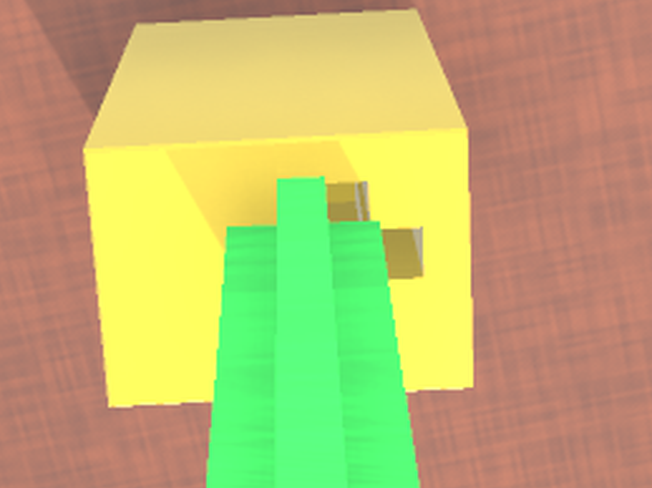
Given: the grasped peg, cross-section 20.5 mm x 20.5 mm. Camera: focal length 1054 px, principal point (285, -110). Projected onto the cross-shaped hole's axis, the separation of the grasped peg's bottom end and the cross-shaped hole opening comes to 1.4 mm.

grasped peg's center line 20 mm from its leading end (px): (307, 349)
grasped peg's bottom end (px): (304, 243)
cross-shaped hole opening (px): (343, 256)
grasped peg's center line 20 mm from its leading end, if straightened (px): (308, 332)
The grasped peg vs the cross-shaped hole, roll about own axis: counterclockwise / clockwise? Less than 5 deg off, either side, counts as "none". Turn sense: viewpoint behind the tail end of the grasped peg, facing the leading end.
none
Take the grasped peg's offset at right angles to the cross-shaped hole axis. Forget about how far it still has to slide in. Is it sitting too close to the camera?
Yes
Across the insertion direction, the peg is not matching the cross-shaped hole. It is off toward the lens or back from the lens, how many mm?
Toward the lens, 3.2 mm.
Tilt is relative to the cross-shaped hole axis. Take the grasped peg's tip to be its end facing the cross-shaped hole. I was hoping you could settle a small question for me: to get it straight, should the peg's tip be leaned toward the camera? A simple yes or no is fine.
No
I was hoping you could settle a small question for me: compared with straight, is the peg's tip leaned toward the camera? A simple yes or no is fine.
Yes
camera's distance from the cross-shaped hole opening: 15.3 cm
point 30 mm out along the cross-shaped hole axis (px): (360, 403)
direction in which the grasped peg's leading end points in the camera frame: [0.00, -0.30, 0.95]
